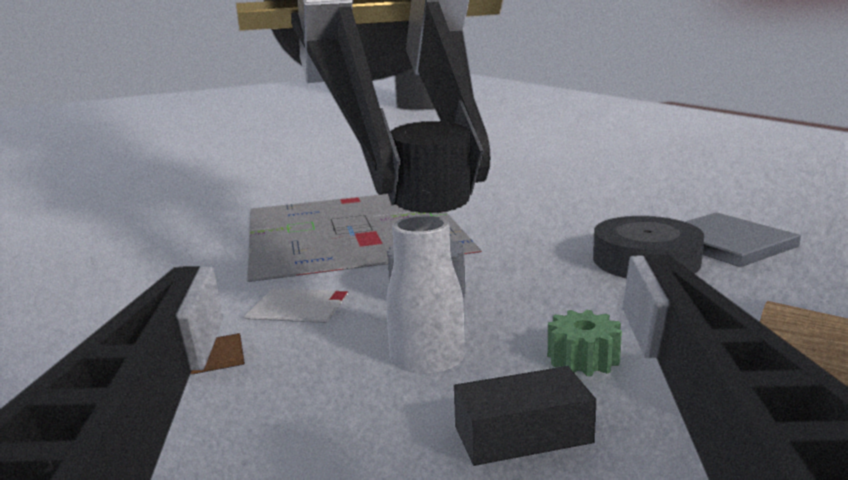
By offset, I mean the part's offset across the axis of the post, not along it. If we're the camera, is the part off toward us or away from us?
away from us

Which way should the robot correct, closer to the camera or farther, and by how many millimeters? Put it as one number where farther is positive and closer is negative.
-5.5 mm

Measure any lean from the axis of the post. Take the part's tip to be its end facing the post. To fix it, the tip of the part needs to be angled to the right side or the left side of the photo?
It needs to be angled to the right side.

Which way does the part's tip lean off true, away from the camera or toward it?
Away

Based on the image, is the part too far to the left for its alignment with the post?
No
